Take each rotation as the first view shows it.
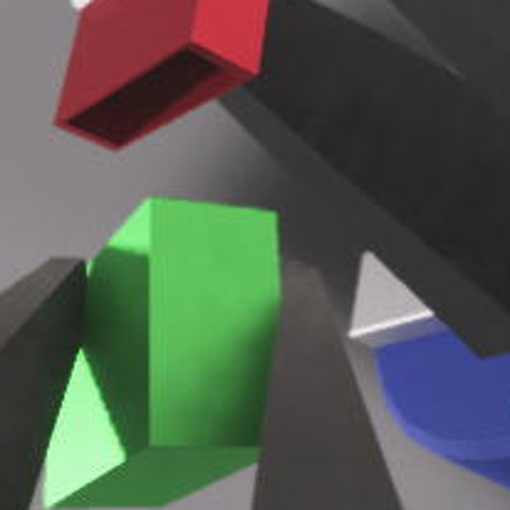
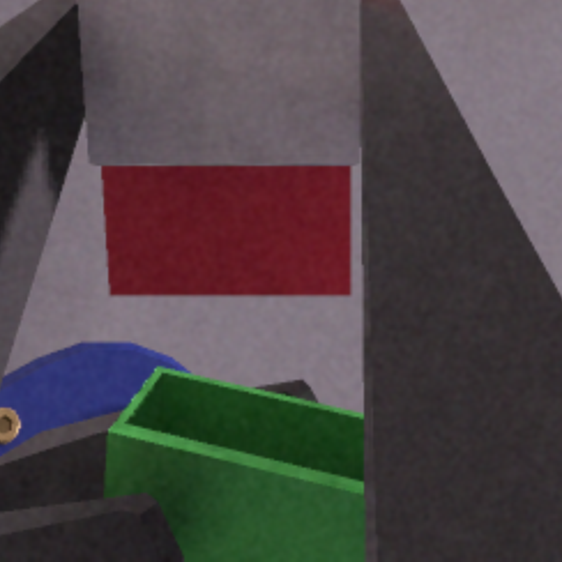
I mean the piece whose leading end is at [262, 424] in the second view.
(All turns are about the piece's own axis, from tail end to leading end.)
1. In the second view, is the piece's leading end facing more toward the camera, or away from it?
Toward

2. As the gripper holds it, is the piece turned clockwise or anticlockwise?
Clockwise

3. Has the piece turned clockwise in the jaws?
Yes
